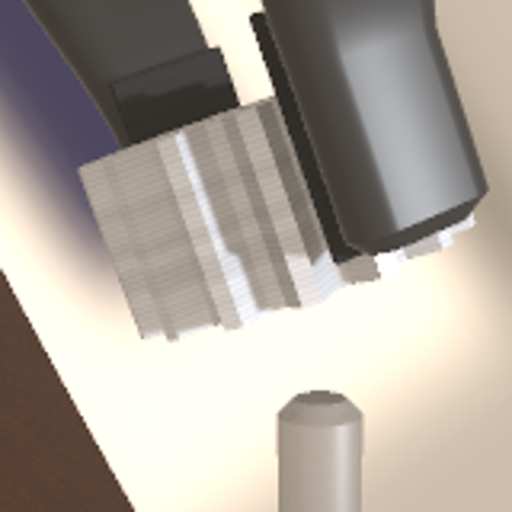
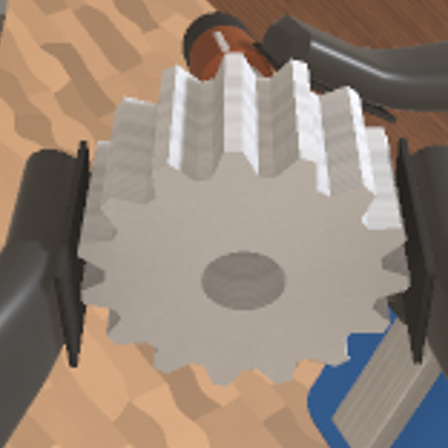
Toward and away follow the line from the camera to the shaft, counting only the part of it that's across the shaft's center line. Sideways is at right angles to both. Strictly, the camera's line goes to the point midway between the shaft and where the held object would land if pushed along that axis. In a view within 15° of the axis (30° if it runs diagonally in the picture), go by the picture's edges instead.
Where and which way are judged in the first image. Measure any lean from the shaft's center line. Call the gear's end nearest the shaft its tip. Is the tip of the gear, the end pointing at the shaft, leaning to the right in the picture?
Yes
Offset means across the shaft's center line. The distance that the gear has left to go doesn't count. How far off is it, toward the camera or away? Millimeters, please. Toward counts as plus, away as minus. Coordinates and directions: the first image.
-6.4 mm
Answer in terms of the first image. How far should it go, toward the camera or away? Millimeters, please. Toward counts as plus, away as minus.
+6.4 mm
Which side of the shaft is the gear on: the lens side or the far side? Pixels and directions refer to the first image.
the far side
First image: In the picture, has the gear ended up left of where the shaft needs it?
Yes
